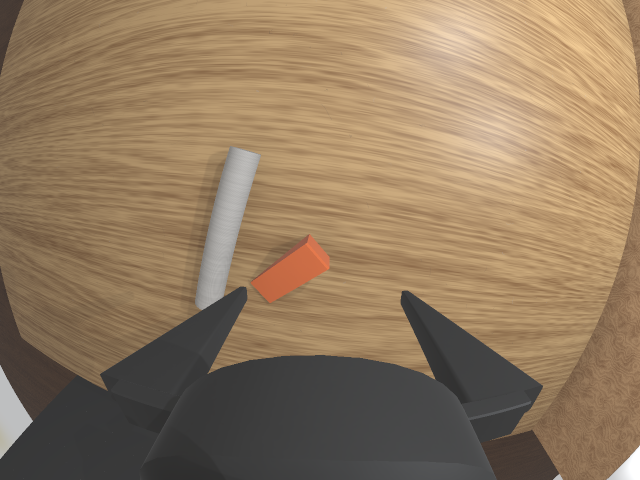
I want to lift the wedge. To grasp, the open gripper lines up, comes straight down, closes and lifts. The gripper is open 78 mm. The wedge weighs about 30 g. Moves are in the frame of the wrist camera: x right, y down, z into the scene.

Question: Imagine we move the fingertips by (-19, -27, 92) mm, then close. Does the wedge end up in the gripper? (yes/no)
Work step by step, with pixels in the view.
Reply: Open fingertips: (253, 239) and (346, 241)
Their height above the table: 18 mm
Way in: clear.
The fingers overlap it by 11 mm from their tips.
They only catch its edge, so the first finger pushes it aside.
Answer: no
